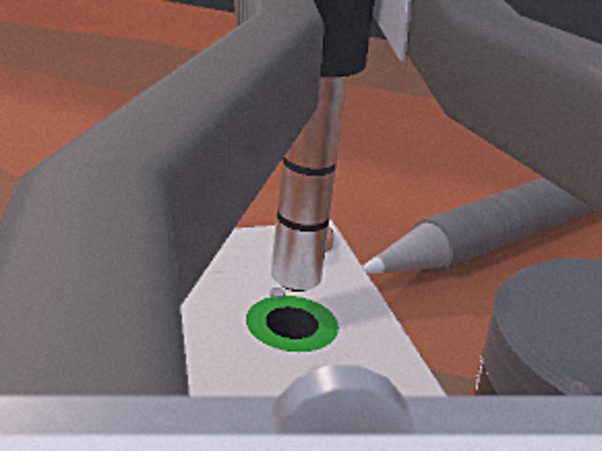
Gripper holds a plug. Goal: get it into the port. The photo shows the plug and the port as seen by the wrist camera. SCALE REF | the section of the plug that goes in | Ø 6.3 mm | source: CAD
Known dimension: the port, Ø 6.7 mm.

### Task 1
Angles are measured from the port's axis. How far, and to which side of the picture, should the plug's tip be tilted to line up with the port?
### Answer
2° to the right
